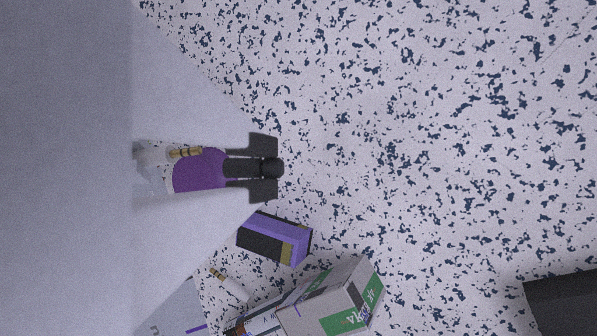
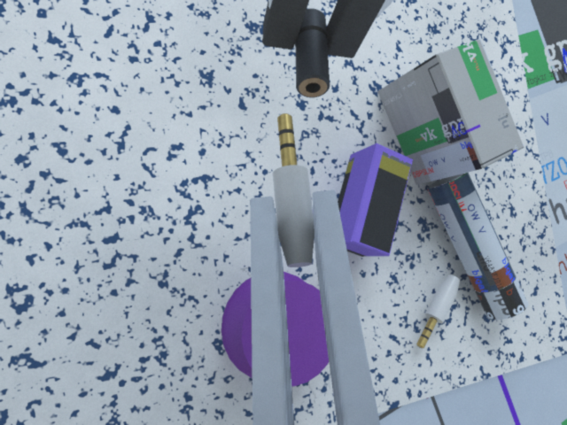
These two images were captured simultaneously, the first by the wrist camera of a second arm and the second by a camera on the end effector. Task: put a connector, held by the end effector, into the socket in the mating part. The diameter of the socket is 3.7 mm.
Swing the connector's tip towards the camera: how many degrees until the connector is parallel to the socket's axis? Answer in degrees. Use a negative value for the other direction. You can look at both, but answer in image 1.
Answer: -7
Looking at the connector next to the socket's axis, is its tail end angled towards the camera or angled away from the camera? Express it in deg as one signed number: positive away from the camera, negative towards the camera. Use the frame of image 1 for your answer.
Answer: 7
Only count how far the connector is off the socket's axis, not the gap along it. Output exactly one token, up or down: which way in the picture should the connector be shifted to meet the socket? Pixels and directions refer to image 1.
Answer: down
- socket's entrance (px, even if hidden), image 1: [225, 167]
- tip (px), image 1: [200, 150]
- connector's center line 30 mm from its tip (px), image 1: [138, 158]
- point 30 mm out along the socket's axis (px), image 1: [156, 167]
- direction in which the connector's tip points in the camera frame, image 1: [0.96, -0.11, -0.25]
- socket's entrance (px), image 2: [312, 87]
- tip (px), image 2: [284, 116]
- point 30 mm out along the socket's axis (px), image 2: [317, 197]
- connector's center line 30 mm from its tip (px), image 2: [297, 242]
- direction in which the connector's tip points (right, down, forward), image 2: [-0.08, -0.95, 0.30]
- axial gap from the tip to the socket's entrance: 10.1 mm
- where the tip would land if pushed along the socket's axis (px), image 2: [284, 81]
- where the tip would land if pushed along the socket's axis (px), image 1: [224, 150]
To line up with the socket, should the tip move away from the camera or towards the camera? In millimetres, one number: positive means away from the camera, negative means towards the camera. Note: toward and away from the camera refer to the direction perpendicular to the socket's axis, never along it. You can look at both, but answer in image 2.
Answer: 2.5
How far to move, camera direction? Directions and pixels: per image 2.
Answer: 2.5 mm away from the camera.
